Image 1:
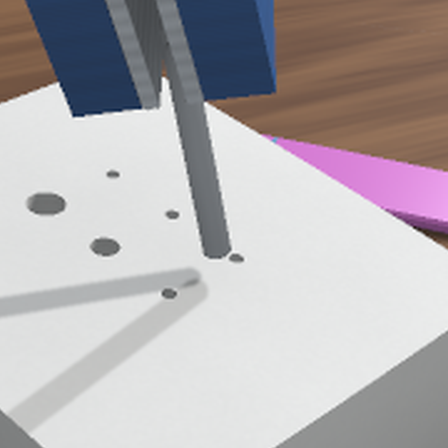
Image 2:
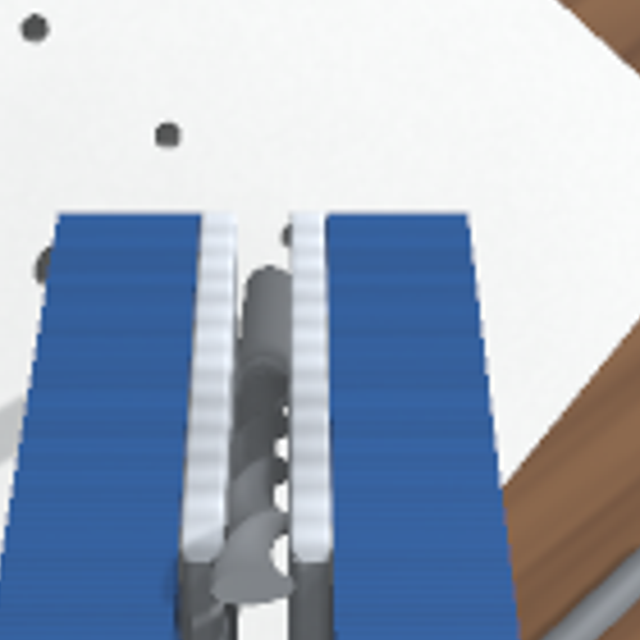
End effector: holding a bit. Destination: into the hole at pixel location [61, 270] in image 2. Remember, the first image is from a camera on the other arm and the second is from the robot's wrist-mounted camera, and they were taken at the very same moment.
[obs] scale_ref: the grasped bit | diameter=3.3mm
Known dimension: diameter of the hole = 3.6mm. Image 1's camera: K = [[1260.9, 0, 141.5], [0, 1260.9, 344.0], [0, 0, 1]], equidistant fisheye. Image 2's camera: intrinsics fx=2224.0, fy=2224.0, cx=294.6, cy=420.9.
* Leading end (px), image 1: x=217, y=253
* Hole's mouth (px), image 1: x=104, y=246
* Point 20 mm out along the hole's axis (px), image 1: x=116, y=101
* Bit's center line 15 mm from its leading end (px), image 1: x=195, y=139
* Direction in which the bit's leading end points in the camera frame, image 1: [0.19, 0.80, 0.57]
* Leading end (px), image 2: x=269, y=289
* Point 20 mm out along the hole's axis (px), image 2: x=126, y=354
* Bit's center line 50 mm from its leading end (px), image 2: x=257, y=512
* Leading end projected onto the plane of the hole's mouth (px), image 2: x=259, y=280
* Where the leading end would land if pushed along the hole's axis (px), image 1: x=215, y=270
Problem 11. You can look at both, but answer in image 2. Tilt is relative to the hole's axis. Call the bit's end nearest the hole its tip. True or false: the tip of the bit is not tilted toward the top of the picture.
True
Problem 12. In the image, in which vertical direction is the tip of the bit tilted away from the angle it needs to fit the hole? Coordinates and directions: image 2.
Down
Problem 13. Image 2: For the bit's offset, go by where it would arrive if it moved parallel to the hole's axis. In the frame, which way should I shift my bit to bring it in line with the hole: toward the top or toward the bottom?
top
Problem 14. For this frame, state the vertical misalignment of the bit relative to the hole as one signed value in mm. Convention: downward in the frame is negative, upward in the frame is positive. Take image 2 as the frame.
-2 mm
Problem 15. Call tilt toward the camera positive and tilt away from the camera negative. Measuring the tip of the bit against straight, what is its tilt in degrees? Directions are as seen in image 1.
+5°
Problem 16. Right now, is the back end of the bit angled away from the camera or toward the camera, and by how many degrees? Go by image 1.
Away from the camera, 5 degrees
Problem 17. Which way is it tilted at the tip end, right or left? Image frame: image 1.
right
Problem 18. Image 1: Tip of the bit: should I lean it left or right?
Left.
